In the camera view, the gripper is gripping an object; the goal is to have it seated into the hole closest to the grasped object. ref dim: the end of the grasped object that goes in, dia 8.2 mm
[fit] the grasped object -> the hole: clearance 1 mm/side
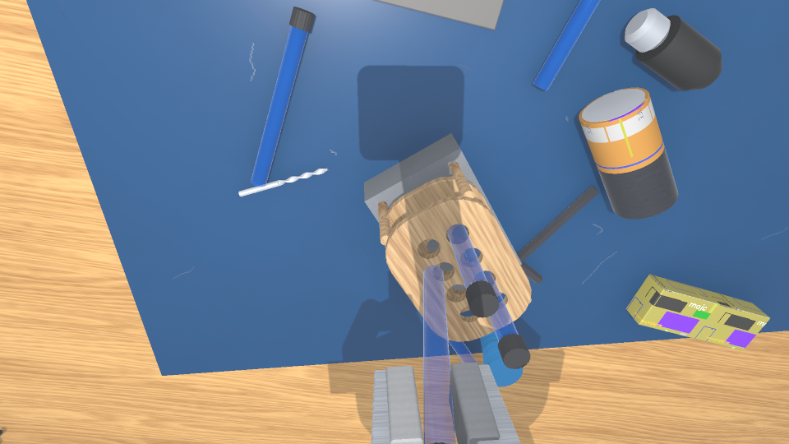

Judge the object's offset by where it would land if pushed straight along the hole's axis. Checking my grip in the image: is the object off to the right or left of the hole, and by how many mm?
Left, 1 mm

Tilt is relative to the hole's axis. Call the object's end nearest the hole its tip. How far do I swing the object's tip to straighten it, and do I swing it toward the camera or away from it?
2°, toward the camera

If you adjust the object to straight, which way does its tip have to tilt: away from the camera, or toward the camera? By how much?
Toward the camera, 2 degrees

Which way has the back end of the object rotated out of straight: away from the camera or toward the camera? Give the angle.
Toward the camera, 2°

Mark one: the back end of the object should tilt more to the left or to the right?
right

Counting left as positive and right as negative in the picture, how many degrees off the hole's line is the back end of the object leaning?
6°
